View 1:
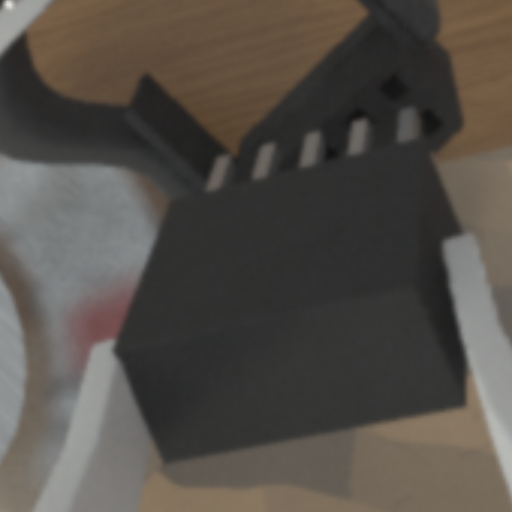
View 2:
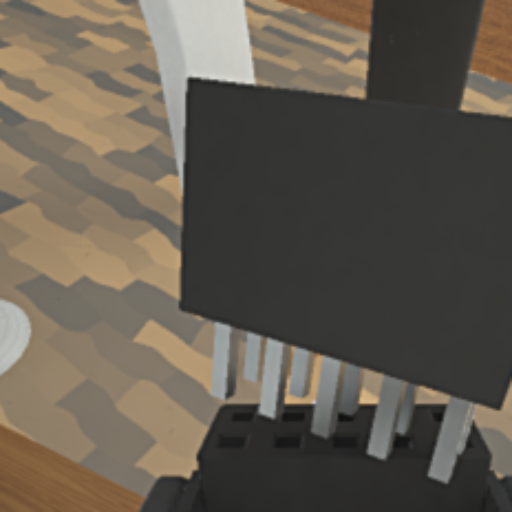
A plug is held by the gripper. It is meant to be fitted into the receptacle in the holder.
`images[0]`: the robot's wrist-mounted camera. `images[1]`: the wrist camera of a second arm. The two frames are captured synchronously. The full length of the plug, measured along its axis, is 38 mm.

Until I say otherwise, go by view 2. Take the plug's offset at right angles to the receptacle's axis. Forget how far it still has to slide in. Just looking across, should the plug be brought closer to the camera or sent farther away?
farther away
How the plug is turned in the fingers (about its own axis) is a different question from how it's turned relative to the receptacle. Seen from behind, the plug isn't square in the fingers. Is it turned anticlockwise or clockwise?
anticlockwise
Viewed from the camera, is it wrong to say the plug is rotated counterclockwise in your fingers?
No
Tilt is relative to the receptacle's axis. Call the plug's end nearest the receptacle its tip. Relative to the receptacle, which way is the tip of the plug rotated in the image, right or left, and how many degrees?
Left, 9.0 degrees
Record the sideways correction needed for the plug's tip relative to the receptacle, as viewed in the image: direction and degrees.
Right, 9.0°
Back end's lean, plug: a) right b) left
a
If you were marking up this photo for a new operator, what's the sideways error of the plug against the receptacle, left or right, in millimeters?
Left, 1 mm
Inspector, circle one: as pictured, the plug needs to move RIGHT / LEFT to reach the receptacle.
Right
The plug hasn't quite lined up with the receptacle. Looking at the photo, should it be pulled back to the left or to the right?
It should be pulled back to the right.
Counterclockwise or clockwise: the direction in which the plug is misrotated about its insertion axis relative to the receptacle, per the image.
clockwise
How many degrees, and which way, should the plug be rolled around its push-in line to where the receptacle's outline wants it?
24.6° counterclockwise.
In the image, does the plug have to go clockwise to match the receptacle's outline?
No.
